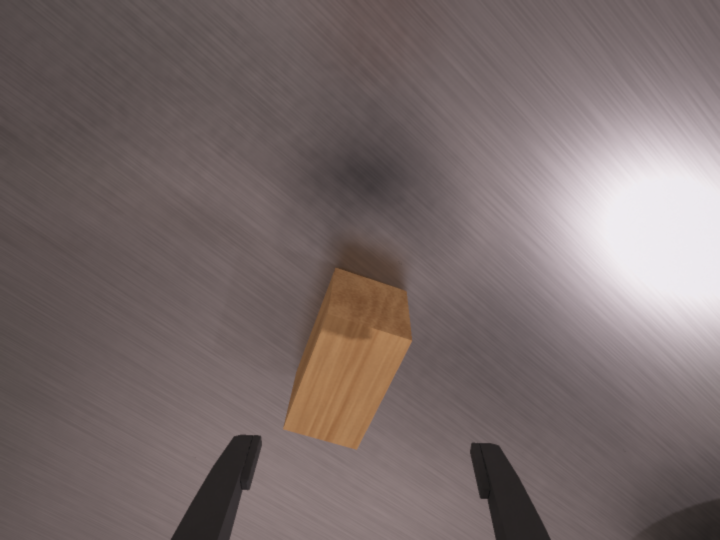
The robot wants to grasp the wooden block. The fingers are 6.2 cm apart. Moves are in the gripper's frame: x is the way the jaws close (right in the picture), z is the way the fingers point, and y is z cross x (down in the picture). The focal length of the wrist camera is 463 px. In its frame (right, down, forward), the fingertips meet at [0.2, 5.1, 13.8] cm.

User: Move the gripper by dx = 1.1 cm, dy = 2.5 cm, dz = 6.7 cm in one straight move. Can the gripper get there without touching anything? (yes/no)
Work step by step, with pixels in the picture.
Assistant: Path of the gripper's tip: [365, 442] to [392, 364]
Height above the table: 7.0 cm to 0.3 cm
After 3.9 cm, a finger hits the wooden block at [300, 393].
Answer: no

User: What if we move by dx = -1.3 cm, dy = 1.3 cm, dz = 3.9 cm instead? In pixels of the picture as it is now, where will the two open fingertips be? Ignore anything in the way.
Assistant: [253, 383] and [414, 388]

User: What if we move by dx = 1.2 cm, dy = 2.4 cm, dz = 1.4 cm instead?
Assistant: [311, 458] and [489, 464]

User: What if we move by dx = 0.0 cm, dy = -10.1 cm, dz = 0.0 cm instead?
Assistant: [218, 72] and [534, 78]

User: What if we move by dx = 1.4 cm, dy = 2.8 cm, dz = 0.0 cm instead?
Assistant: [310, 502] and [501, 509]

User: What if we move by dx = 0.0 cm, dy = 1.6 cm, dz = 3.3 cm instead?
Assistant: [284, 400] and [449, 405]

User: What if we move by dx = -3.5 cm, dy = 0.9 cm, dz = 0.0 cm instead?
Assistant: [150, 455] and [350, 462]

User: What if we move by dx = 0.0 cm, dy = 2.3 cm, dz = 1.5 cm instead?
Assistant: [277, 451] and [454, 457]
